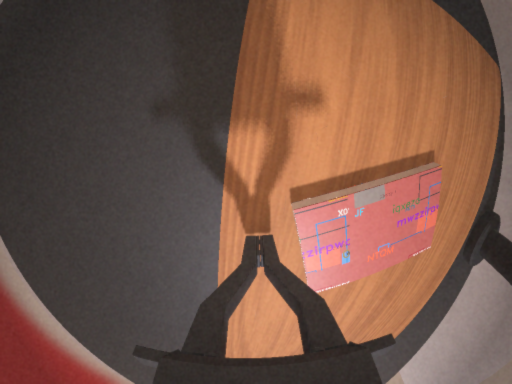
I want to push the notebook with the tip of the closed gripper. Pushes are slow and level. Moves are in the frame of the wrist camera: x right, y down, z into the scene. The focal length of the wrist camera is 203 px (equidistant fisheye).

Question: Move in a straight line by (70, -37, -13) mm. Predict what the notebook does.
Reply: It slides, and turns clockwise by about 25° (seen from above).

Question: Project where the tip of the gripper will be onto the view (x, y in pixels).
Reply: (357, 191)

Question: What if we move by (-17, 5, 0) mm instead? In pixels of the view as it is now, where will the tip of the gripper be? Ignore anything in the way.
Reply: (236, 247)
